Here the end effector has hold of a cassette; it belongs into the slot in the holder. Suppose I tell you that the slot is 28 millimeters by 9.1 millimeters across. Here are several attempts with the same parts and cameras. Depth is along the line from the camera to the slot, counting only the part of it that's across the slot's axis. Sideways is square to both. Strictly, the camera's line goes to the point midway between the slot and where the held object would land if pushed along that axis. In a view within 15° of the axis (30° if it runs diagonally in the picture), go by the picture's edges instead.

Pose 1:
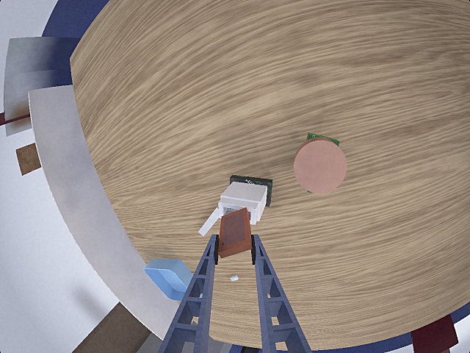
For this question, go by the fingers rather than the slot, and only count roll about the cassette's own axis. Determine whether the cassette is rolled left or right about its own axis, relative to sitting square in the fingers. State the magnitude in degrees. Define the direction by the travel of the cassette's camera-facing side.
left, 24°

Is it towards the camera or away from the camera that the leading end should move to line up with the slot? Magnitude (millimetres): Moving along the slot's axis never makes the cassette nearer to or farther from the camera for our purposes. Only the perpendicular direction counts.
away, 1.8 mm

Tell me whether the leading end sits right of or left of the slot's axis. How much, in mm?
left, 1.0 mm

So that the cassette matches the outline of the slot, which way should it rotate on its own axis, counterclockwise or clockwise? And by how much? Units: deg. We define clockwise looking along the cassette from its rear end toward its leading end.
clockwise, 24°

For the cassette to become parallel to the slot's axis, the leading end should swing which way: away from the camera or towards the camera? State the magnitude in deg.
towards, 9°

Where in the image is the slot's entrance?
[236, 213]

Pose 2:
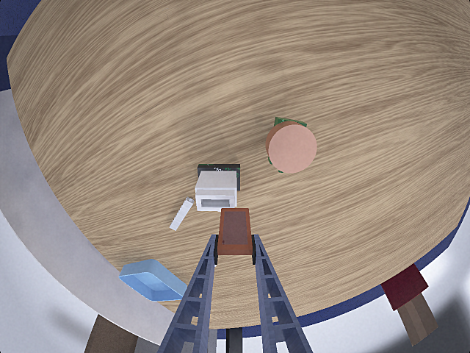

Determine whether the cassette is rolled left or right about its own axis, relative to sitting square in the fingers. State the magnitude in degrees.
0°

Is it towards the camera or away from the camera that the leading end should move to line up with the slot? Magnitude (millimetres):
towards, 0.4 mm

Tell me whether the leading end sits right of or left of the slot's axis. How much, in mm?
right, 19.3 mm

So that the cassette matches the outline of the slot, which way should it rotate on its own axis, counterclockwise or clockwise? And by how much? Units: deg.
0°

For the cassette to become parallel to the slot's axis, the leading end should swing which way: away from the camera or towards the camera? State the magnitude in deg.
0°

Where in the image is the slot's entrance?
[215, 203]

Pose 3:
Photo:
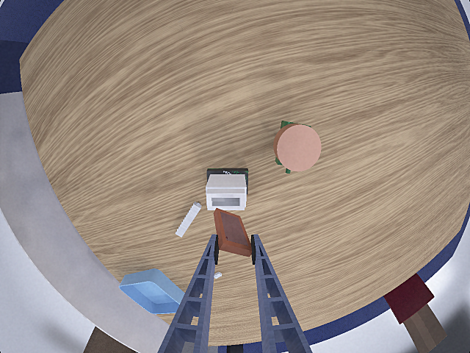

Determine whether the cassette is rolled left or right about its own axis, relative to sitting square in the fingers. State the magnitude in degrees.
right, 28°

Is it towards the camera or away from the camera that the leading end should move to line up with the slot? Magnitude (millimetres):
towards, 6.6 mm

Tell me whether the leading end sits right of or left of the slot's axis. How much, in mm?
right, 2.2 mm

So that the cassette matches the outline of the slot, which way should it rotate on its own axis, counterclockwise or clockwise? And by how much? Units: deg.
counterclockwise, 28°

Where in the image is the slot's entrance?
[225, 202]

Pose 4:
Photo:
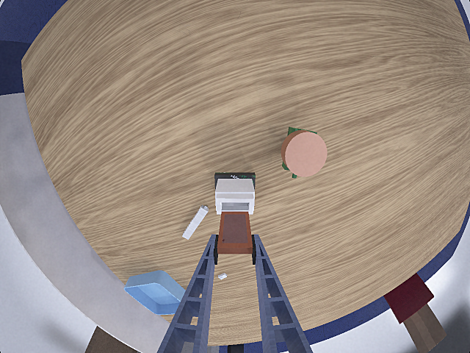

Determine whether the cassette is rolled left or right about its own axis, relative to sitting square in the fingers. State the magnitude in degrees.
0°

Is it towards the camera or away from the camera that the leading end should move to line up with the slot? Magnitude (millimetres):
0.0 mm

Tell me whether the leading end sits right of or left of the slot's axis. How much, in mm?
0.0 mm

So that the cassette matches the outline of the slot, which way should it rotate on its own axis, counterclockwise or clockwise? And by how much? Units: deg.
0°

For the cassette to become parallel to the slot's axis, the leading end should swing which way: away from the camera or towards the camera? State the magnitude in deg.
0°

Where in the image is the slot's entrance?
[235, 206]

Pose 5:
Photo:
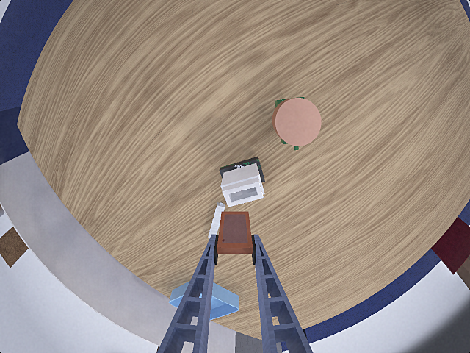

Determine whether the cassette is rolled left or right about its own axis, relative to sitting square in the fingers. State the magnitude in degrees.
0°

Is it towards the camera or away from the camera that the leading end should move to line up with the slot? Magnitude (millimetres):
towards, 12.0 mm

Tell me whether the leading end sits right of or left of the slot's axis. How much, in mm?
left, 7.6 mm

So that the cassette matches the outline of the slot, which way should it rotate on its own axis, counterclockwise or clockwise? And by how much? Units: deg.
counterclockwise, 18°

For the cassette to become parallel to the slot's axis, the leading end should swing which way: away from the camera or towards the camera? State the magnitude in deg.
towards, 2°

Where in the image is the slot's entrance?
[243, 194]

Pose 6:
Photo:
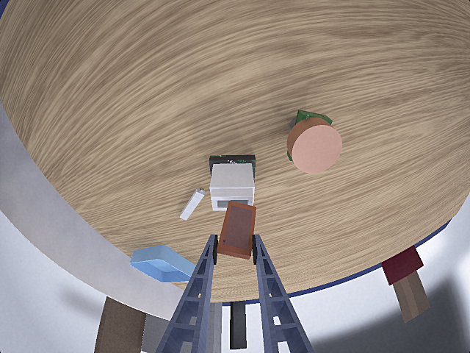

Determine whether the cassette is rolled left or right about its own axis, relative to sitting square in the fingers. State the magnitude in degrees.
right, 10°

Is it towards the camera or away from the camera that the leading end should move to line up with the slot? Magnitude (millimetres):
away, 0.2 mm

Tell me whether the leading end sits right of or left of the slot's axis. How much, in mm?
right, 8.9 mm

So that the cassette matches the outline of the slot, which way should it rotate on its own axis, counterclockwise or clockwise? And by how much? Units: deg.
counterclockwise, 11°

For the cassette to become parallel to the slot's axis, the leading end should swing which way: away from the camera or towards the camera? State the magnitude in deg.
0°

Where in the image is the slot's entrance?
[232, 204]
